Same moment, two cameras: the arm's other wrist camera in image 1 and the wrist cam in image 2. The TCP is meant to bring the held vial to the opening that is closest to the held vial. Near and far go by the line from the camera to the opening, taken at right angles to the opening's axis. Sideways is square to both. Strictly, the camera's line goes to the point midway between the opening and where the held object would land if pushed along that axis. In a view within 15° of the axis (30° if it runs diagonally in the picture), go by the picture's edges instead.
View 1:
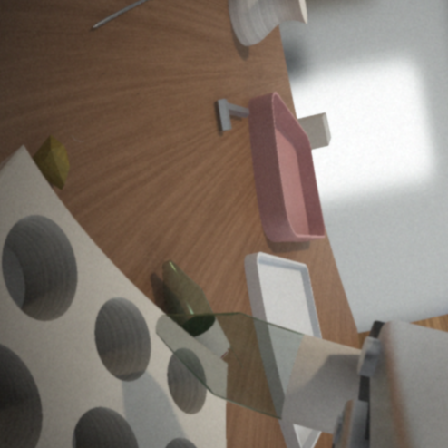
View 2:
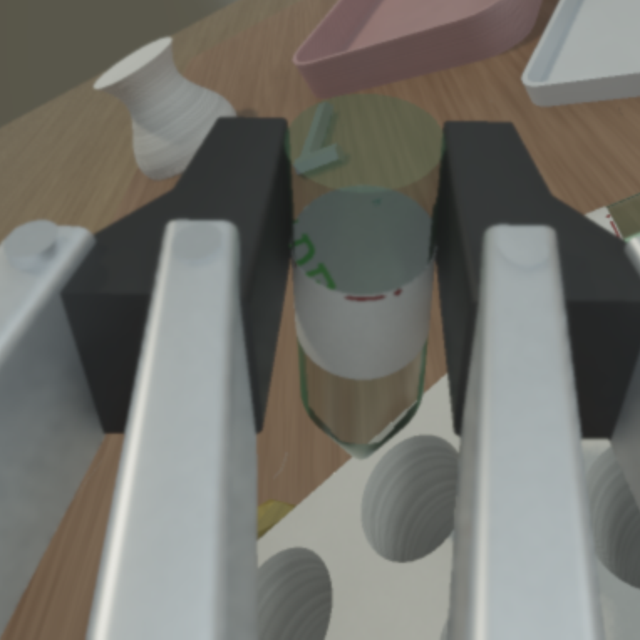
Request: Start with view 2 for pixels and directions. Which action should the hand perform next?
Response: Swing the held vial's rear end 19.6 degrees left and 21.9 degrees away from the camera, pivoting on its tip. Shift the held vial 1.8 mm right and 2.1 mm toward the camera. Then push it straight in.
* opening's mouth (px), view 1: (124, 339)
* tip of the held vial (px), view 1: (160, 324)
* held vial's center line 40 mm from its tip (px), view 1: (325, 386)
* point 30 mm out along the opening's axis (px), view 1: (217, 330)
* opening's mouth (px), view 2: (412, 493)
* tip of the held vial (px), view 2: (361, 444)
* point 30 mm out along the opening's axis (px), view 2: (331, 386)
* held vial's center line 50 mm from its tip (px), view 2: (363, 231)
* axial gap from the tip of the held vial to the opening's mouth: 14.6 mm
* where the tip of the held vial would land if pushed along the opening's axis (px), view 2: (399, 493)
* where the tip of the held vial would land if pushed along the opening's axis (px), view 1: (120, 328)
